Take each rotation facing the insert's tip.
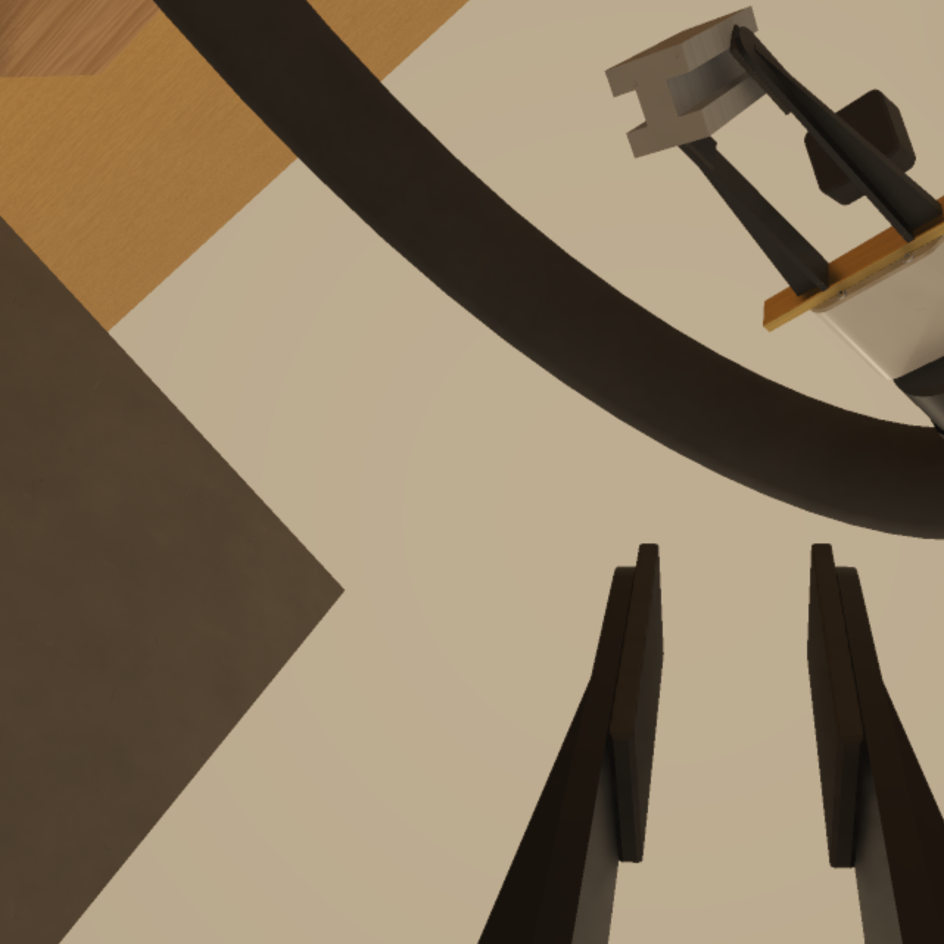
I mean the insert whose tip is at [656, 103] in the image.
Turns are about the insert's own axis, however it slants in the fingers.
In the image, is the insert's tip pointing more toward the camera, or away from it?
toward
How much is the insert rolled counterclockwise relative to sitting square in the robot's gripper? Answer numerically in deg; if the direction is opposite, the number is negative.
-18.1
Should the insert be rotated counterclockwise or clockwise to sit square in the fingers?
counterclockwise
